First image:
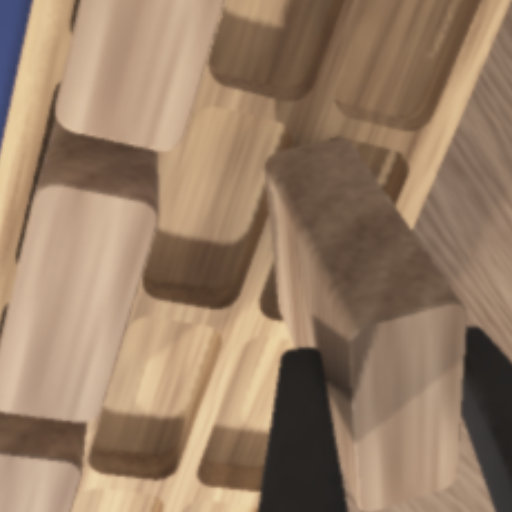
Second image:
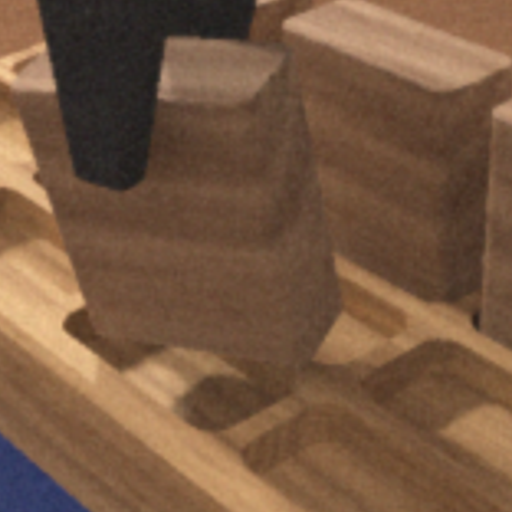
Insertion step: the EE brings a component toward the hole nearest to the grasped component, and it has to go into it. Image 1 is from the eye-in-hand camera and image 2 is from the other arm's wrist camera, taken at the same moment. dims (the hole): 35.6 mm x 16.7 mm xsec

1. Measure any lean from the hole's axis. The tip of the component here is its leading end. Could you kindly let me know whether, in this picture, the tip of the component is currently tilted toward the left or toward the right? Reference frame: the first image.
The tip is tilted toward the left.
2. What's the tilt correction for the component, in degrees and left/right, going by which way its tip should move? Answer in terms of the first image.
5° right
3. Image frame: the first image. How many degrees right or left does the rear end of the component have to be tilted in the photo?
5° left.
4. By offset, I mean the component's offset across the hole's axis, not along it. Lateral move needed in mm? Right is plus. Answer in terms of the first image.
2.4 mm
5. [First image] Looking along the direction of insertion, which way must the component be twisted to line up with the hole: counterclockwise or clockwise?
clockwise
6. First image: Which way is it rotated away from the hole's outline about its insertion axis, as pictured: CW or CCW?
CCW
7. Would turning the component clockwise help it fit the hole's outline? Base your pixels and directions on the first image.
Yes.
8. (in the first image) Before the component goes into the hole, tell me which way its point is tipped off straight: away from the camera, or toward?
Toward
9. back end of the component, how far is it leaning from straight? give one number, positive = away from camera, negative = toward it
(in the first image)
+7°
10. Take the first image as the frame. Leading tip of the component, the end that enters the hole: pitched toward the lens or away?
Toward the lens
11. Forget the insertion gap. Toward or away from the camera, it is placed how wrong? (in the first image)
Too much toward the camera
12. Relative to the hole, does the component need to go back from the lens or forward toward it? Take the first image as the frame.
Back from the lens, 5.3 mm.
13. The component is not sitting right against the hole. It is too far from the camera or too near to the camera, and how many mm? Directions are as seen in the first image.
Too near to the camera, by 5.3 mm.
